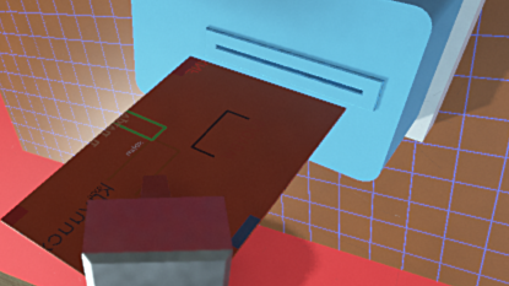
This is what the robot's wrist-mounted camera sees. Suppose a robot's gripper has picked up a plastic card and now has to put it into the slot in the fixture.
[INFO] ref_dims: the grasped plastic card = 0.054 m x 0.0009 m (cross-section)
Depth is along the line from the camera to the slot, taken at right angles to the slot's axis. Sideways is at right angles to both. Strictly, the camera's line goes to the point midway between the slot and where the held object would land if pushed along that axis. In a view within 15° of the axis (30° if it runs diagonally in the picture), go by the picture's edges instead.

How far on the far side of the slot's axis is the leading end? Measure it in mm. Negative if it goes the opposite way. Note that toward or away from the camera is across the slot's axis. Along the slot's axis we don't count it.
-6

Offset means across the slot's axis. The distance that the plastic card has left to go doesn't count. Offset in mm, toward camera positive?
6 mm

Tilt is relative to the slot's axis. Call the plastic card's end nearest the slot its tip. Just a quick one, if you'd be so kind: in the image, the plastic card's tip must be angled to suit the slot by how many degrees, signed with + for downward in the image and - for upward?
+3°

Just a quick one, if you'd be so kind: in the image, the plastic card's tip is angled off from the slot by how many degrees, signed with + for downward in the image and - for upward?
-3°

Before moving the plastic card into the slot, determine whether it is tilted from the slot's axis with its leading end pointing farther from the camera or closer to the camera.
closer

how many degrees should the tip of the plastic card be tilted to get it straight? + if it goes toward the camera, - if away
-4°

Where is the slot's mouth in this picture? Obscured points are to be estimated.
[283, 67]

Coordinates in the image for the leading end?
[262, 80]

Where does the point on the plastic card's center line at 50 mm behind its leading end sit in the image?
[169, 176]

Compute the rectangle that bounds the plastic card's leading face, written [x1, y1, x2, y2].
[193, 56, 342, 108]

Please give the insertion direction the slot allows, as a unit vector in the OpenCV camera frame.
[0.62, -0.55, 0.56]

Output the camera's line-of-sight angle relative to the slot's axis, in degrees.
37 degrees

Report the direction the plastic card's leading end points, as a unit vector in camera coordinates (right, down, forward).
[0.61, -0.61, 0.51]

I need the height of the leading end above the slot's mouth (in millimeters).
19 mm

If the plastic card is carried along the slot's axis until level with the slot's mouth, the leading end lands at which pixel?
[290, 54]

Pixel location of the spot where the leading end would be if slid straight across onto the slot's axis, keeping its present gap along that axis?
[255, 93]
